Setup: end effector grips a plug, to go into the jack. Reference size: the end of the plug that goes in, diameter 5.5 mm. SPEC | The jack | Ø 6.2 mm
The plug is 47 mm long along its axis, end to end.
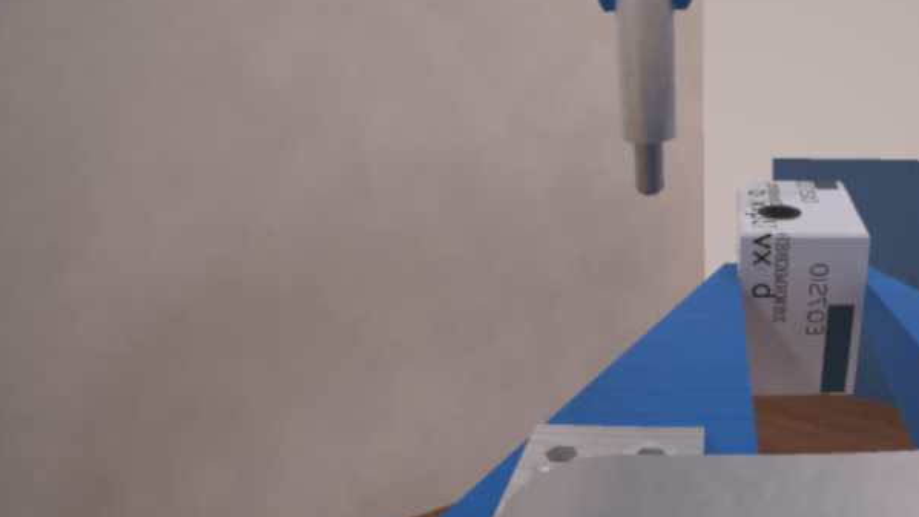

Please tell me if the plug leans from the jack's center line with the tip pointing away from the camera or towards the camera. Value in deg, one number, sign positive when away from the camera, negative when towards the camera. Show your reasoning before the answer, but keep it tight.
Tip at [649, 191]
30 mm back along its center line: [645, 35]
If it were straight, that would be at [644, 34]
The difference has a component of 0.2 px towards the camera
At about 0.8 px/mm, that's 0.2 / 0.8 = 0.2 mm
Its back end leans asin(0.2 / 30) = 0° that way
=> 0
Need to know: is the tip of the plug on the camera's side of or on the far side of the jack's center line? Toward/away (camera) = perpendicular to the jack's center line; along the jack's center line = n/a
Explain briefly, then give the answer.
Tip at [649, 191], jack at [779, 212]
Gap along the axis ≈ 6.7 mm
Pushed straight in, it lands at [651, 224]
Its miss has a component of 11.7 px towards the camera
Scale that way ≈ 1.82 px/mm
Offset = 11.7 / 1.82 = 6.4 mm
=> camera's side
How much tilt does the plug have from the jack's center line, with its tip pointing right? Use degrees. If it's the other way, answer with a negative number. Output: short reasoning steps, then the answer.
Tip at [649, 191]
30 mm back along its center line: [645, 35]
If it were straight, that would be at [644, 34]
The difference has a component of 0.7 px right
At about 5.58 px/mm, that's 0.7 / 5.58 = 0.1 mm
Its back end leans asin(0.1 / 30) = 0° that way
=> 0
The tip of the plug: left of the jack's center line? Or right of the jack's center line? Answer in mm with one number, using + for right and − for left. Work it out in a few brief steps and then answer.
Tip at [649, 191], jack at [779, 212]
Gap along the axis ≈ 6.7 mm
Pushed straight in, it lands at [651, 224]
Its miss has a component of 128.9 px left
Scale that way ≈ 5.03 px/mm
Offset = 128.9 / 5.03 = 25.6 mm
=> -25.6
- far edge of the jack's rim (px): [778, 207]
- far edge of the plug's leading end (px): [650, 188]
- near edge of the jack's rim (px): [781, 217]
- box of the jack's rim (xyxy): [764, 207, 794, 217]
